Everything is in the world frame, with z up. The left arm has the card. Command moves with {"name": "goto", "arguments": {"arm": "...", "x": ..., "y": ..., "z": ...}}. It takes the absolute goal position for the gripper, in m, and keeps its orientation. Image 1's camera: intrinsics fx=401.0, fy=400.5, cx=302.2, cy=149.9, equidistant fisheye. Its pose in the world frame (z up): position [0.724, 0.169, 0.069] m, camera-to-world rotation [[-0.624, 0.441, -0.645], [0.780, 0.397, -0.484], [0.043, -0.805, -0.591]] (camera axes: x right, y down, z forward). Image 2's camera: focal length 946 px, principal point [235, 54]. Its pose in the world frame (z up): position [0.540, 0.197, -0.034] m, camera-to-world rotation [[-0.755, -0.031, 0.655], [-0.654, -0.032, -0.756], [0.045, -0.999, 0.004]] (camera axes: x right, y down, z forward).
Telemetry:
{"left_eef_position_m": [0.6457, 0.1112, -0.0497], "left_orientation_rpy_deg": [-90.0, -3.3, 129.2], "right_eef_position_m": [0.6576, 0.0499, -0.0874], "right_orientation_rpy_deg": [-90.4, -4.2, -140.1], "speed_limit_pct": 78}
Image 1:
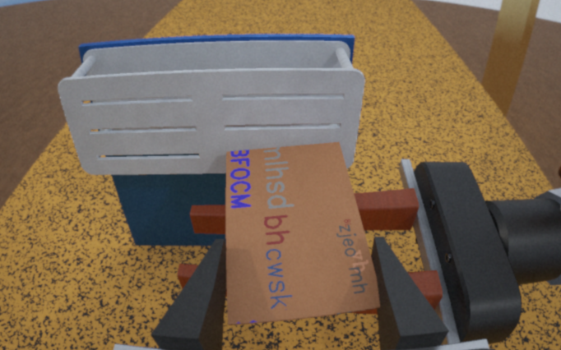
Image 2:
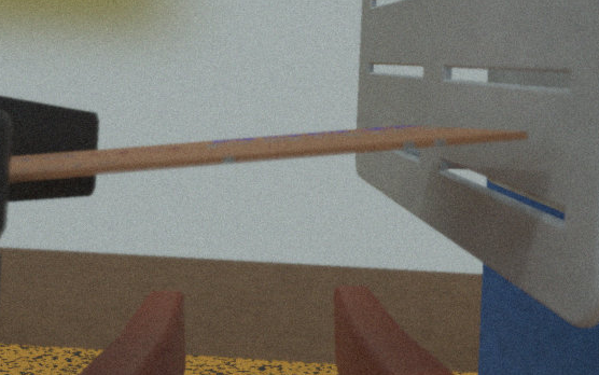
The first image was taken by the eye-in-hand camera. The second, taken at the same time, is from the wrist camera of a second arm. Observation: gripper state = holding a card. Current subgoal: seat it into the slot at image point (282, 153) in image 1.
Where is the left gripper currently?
[0.6457, 0.1112, -0.0497]

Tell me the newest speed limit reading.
78%

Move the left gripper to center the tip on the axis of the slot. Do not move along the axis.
{"name": "goto", "arguments": {"arm": "left", "x": 0.6457, "y": 0.1112, "z": -0.0577}}

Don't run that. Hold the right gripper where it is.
{"name": "goto", "arguments": {"arm": "right", "x": 0.6576, "y": 0.0499, "z": -0.0874}}
